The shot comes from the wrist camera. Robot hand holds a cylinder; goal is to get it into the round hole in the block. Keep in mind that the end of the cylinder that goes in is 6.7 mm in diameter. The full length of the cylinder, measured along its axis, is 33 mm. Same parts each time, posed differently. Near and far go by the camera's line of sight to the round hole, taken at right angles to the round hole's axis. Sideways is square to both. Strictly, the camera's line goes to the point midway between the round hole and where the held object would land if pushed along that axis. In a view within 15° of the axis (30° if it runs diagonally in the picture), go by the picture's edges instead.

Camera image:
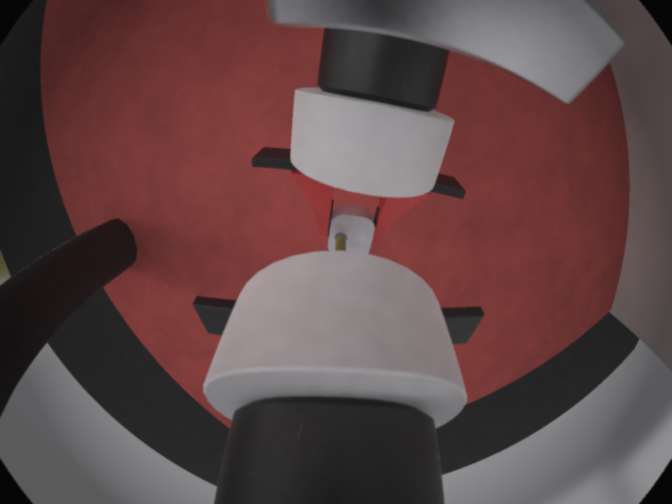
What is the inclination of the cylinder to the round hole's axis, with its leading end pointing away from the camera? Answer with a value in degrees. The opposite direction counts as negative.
0
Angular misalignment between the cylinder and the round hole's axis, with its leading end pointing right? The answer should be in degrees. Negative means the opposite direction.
0
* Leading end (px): [340, 239]

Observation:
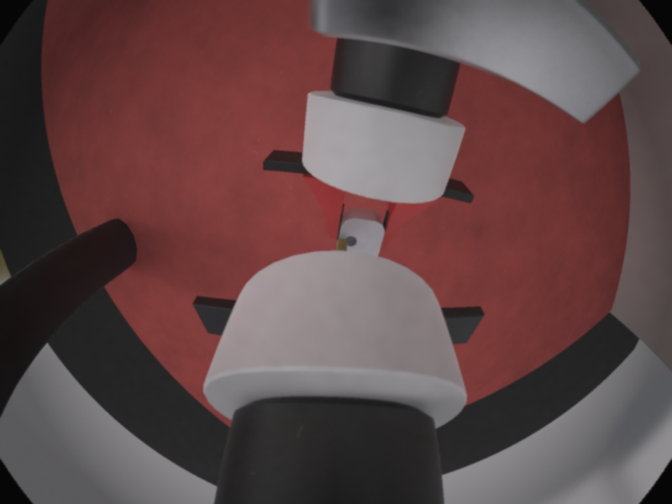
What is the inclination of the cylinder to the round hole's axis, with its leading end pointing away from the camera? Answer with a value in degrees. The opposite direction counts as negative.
7
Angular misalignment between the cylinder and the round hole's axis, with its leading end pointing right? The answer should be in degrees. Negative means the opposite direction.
1
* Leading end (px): [342, 242]

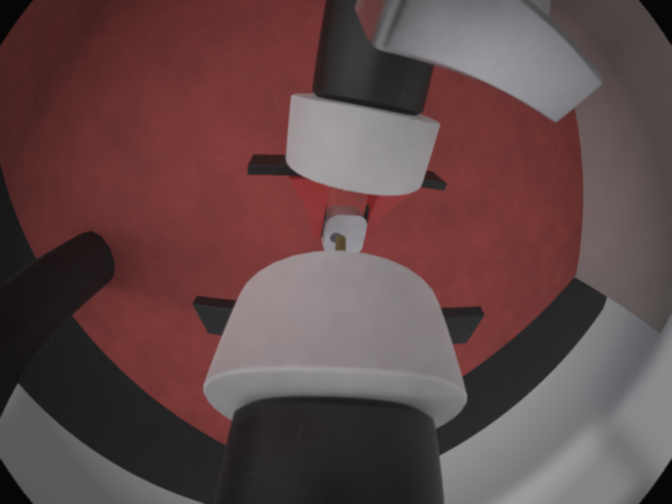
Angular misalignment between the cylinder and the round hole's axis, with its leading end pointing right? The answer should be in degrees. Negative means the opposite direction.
12
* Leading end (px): [340, 239]

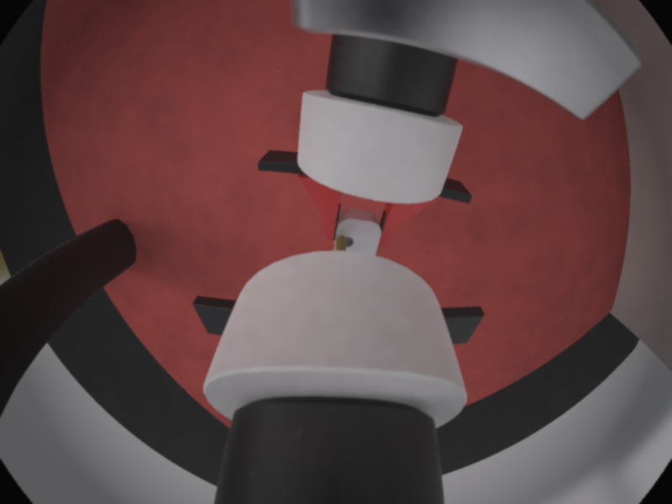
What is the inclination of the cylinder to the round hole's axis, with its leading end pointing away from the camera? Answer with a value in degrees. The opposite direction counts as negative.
0
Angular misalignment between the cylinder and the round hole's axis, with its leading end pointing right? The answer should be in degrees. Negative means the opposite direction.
0
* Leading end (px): [340, 239]

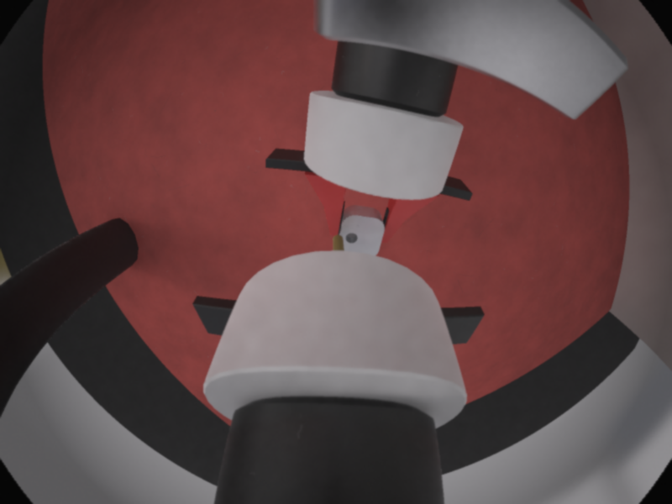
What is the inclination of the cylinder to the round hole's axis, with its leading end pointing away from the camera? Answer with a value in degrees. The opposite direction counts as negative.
0
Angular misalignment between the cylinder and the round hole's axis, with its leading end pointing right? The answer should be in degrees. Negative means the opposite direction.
-4
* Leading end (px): [338, 239]

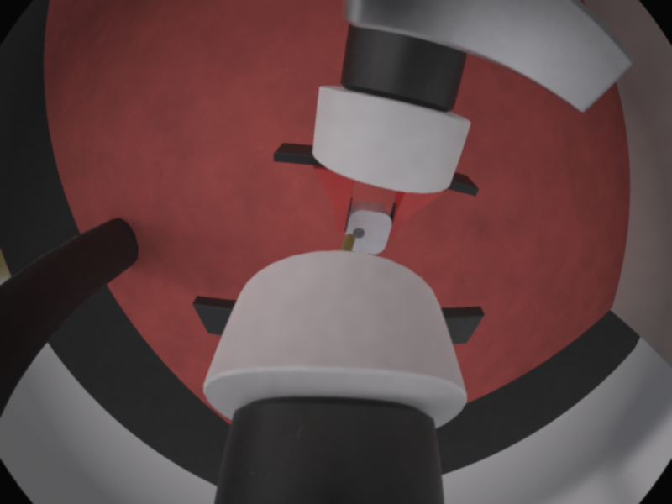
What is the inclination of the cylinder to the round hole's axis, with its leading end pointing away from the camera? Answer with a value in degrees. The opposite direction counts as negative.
-4
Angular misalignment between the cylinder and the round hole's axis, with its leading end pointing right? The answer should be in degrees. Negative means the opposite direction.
13
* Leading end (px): [350, 237]

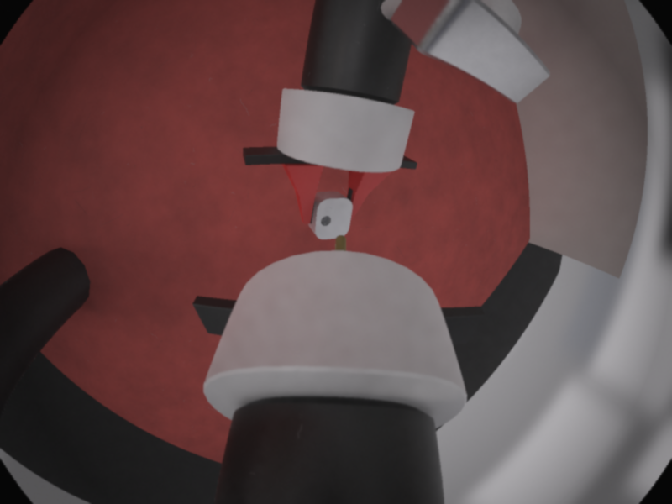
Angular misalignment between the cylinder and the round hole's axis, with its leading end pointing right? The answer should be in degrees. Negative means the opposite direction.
22
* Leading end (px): [340, 239]

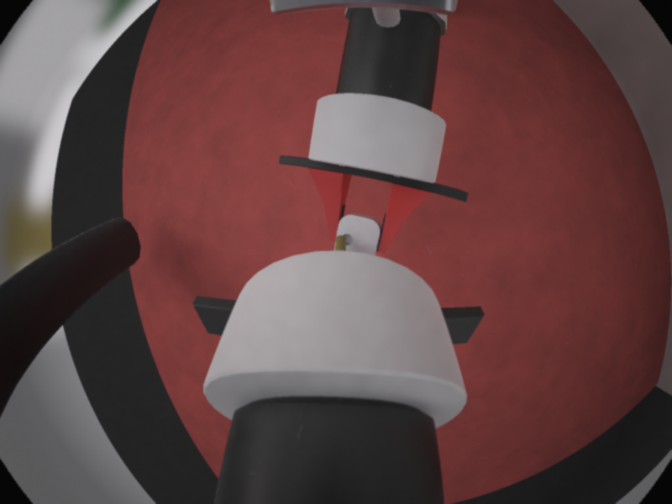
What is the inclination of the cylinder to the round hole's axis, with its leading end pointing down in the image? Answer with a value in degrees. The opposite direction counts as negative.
-21
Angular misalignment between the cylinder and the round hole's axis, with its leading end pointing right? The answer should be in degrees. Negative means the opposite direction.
-12
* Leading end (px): [340, 239]
